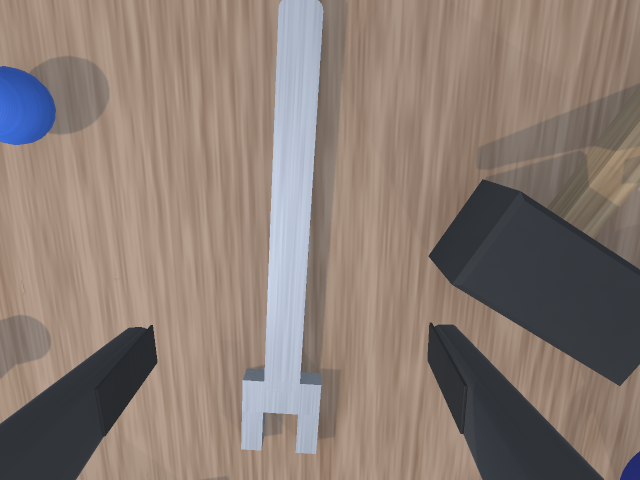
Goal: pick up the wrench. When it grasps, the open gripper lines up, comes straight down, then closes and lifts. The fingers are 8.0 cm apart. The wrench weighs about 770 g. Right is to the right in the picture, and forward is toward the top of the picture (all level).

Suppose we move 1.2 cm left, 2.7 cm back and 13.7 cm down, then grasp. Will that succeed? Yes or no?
Yes

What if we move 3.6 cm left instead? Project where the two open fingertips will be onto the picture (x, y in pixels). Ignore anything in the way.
(33, 343) and (304, 341)

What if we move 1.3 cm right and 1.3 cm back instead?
(203, 383) and (469, 381)
